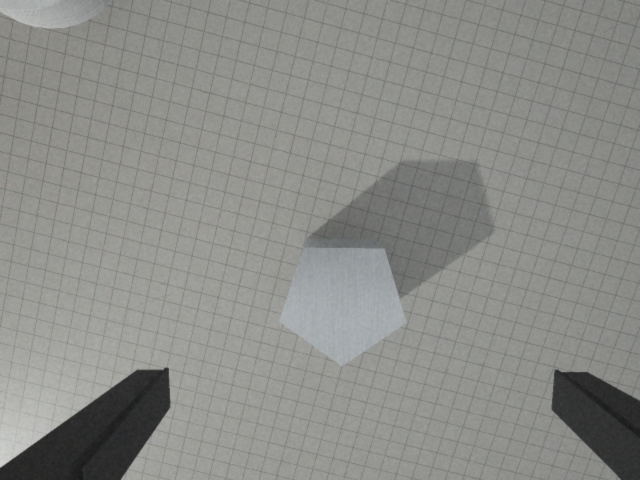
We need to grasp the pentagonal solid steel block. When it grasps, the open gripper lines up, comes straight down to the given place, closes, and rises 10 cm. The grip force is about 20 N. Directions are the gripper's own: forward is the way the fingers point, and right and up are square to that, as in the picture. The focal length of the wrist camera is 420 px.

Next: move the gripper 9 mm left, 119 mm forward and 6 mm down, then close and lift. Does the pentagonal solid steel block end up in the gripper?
Yes

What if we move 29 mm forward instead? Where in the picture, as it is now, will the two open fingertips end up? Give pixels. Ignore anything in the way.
(200, 346) and (506, 348)

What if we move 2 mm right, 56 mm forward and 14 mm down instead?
(226, 353) and (480, 355)
